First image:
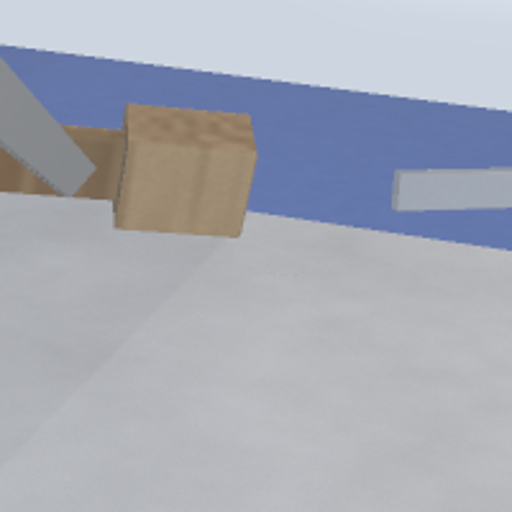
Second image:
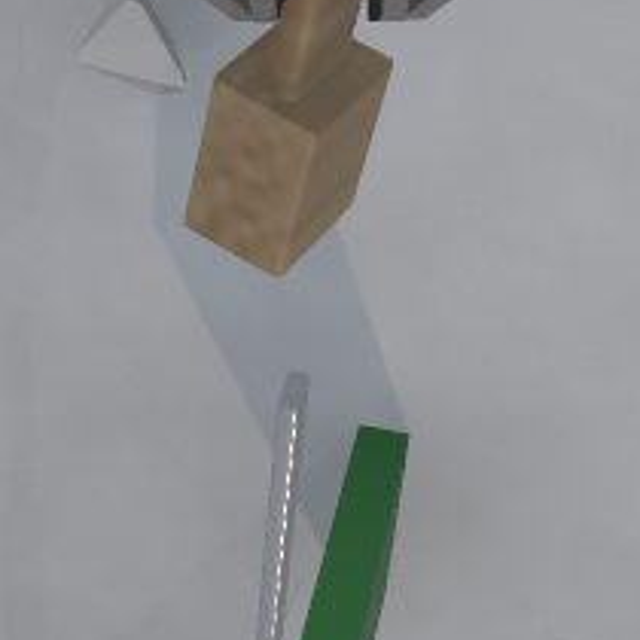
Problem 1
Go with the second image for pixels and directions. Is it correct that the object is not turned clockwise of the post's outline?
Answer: No
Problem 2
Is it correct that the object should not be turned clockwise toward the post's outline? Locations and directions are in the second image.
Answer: Yes
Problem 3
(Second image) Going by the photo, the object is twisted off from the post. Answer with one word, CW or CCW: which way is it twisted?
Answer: CW
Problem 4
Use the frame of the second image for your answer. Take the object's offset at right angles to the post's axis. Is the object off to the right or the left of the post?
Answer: It's off to the left.
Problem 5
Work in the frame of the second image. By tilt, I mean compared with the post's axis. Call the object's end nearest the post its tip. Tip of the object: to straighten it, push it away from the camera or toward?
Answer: Toward
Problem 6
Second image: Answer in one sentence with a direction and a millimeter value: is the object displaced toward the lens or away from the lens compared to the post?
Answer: It is displaced 3.2 mm toward the lens.
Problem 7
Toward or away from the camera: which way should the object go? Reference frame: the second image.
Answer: Away from the camera
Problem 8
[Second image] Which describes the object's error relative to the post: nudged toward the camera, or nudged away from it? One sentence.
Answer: It's nudged toward the camera.
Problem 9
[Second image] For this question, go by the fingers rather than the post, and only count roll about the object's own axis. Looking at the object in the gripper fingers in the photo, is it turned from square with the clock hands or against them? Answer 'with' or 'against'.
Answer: with
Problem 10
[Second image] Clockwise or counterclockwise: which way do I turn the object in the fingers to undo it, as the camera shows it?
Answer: counterclockwise
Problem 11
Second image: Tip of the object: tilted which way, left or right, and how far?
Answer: 7° to the left
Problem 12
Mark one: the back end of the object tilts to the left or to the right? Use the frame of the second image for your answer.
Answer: right
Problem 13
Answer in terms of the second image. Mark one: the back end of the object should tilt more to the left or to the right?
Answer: left
